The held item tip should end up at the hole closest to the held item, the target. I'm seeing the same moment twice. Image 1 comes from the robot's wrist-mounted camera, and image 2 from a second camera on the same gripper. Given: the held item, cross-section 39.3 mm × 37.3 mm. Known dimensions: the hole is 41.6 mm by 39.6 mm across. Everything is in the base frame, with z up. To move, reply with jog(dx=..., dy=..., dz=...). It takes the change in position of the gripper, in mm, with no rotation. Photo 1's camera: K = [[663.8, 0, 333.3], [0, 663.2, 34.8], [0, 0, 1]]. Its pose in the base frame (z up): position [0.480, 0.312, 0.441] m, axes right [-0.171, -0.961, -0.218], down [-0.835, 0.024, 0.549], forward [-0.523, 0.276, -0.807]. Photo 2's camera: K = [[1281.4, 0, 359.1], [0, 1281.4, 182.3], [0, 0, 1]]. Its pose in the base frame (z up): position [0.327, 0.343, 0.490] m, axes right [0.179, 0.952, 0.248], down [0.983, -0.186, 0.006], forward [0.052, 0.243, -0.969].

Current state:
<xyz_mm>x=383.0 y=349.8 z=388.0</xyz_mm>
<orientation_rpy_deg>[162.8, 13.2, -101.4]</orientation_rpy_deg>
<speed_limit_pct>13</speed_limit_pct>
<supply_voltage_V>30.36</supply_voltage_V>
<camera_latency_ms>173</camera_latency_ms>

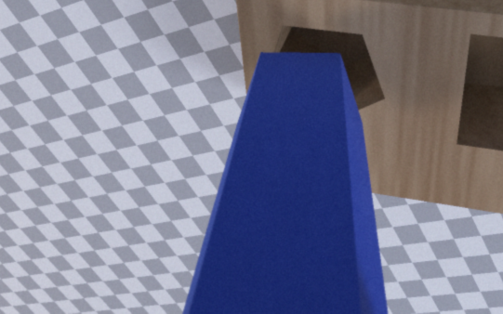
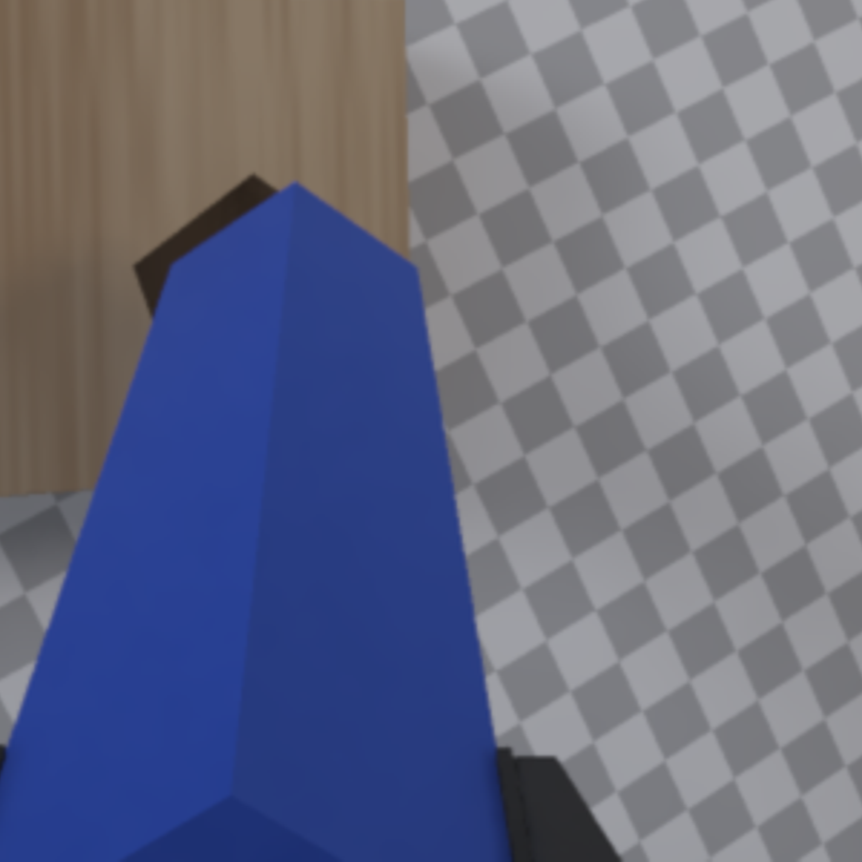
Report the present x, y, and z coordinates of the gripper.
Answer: x=383.0 y=349.8 z=388.0
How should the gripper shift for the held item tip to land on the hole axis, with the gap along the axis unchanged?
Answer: jog(dx=0.1, dy=-3.9, dz=0.0)
